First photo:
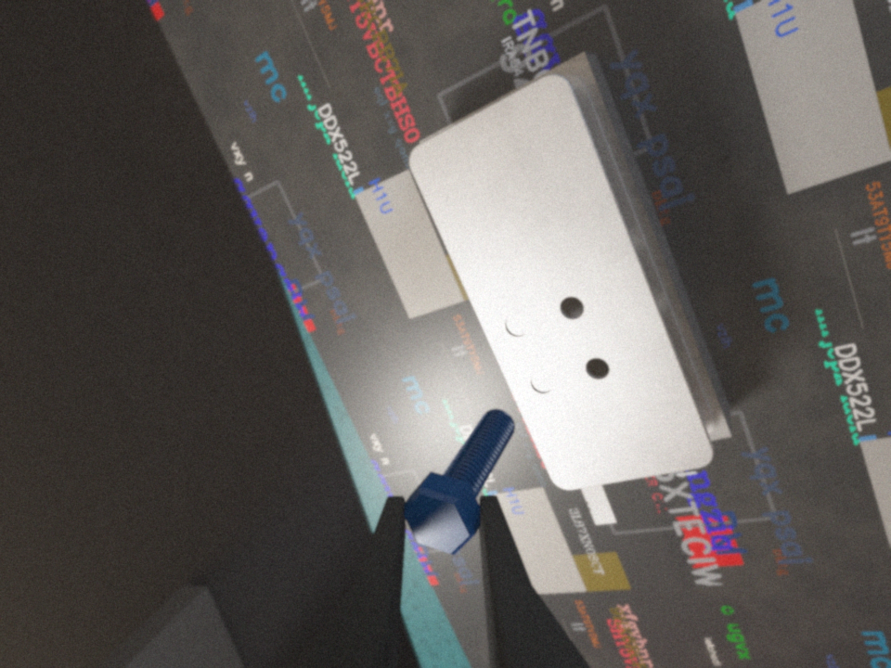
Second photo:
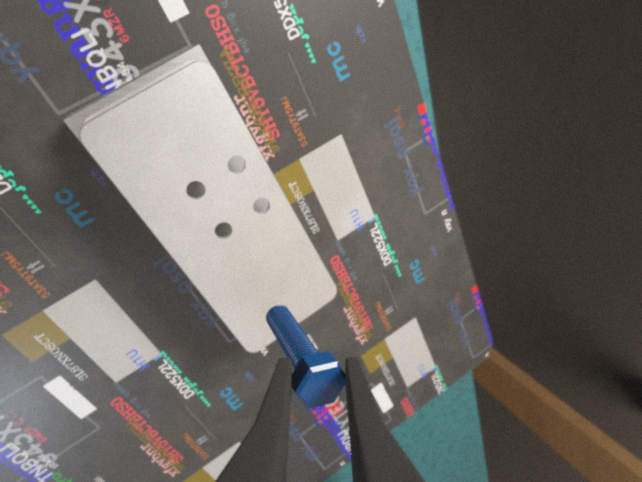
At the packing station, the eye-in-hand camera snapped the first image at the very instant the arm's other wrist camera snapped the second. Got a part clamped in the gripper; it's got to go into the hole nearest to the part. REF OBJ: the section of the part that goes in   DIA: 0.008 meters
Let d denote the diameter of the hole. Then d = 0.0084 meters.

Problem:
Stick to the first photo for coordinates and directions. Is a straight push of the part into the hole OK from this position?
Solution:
Yes. It's lined up and straight, so guide it straight in.
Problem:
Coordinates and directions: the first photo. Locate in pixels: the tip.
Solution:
(498, 423)
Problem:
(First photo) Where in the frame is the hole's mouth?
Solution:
(571, 308)
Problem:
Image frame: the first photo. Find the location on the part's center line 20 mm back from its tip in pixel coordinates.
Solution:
(467, 473)
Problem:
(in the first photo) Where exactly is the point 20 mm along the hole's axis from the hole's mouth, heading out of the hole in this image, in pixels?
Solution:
(558, 328)
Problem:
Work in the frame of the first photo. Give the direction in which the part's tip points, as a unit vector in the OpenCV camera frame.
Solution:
[0.38, -0.36, 0.85]
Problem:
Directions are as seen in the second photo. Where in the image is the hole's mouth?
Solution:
(223, 230)
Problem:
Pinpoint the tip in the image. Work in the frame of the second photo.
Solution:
(277, 315)
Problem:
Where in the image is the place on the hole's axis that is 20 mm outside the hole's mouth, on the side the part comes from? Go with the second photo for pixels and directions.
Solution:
(233, 245)
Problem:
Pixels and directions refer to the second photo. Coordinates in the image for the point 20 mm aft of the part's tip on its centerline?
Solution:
(300, 351)
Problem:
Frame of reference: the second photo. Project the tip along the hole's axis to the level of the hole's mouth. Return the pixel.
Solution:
(223, 230)
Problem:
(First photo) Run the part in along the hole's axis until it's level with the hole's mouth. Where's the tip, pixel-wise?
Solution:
(572, 308)
